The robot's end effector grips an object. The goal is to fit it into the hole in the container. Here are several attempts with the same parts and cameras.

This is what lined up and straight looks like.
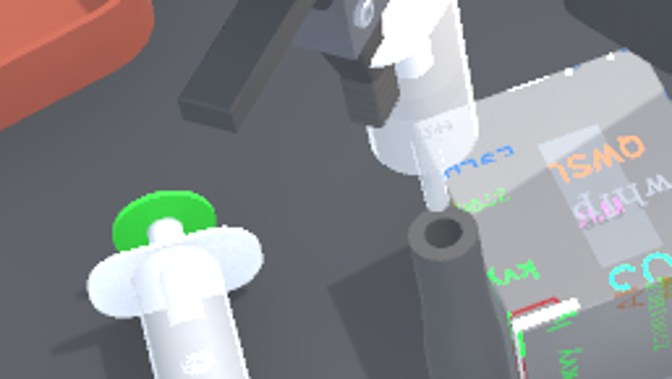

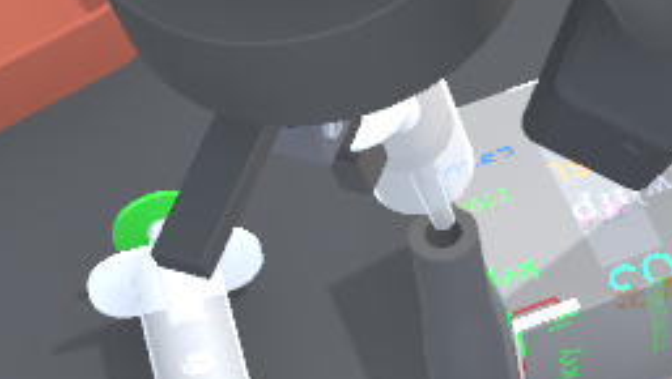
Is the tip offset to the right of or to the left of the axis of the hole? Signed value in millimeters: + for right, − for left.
0.6
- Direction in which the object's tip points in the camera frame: [0.12, 0.50, 0.86]

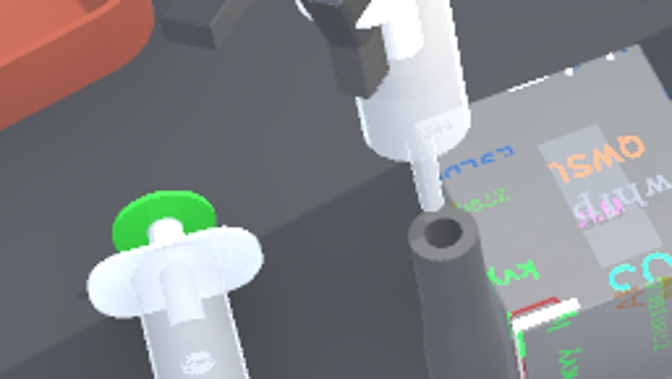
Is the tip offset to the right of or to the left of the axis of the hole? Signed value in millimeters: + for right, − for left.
-1.1
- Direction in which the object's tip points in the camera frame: [0.07, 0.73, 0.67]

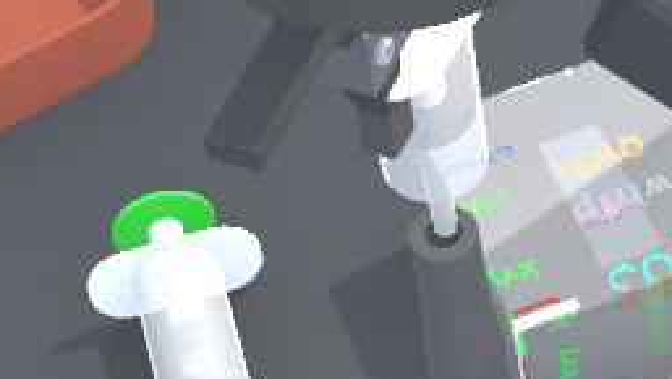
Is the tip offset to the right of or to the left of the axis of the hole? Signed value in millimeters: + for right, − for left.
0.7
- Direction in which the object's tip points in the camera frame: [0.03, 0.63, 0.78]

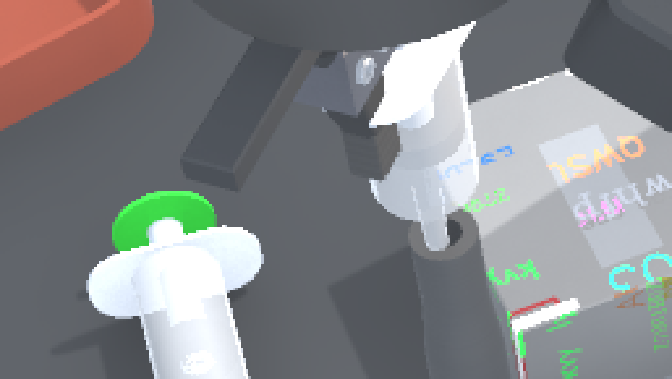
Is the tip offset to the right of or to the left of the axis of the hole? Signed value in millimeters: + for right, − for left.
-1.6
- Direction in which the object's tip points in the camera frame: [0.03, 0.61, 0.79]

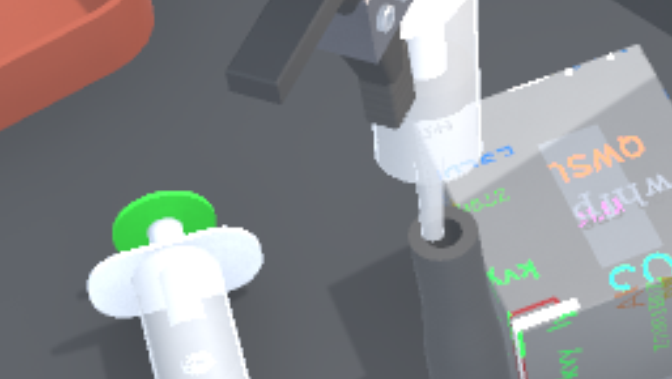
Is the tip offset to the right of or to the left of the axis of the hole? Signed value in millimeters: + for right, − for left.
-2.2
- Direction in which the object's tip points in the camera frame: [-0.02, 0.78, 0.63]

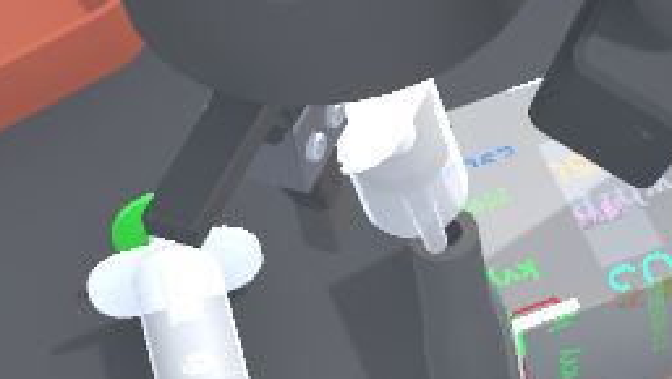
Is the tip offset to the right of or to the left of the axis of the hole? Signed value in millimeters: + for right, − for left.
-1.8
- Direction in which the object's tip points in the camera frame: [0.11, 0.51, 0.86]

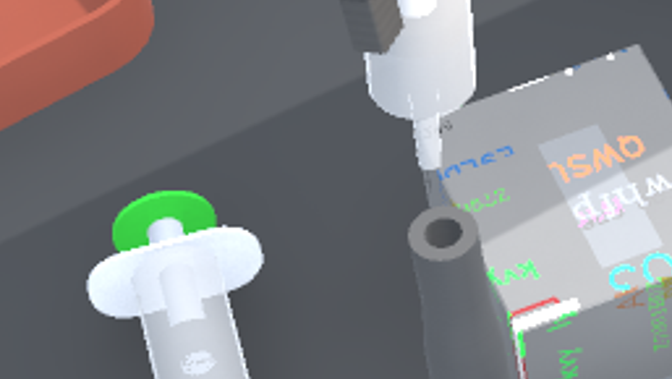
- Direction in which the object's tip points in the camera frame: [0.00, 0.72, 0.69]
